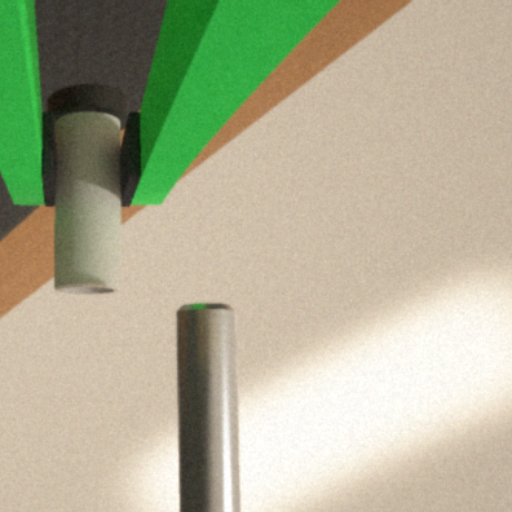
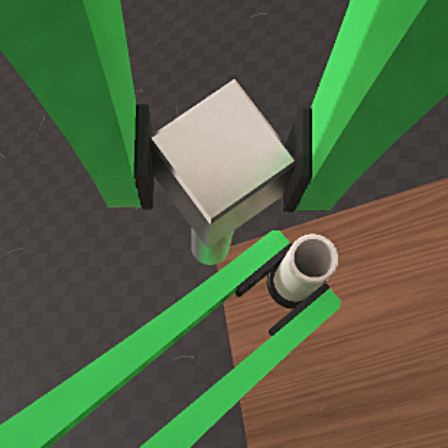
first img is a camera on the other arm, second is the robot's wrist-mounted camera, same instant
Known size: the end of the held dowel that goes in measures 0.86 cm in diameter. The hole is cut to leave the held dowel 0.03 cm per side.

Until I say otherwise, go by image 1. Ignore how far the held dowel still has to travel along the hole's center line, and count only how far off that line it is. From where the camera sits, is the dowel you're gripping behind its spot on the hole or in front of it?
In front

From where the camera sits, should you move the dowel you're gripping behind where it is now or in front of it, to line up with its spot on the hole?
Behind

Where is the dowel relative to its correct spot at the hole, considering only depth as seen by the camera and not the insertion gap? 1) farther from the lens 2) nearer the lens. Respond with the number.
2

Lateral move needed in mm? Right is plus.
-19 mm

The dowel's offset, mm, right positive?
19 mm
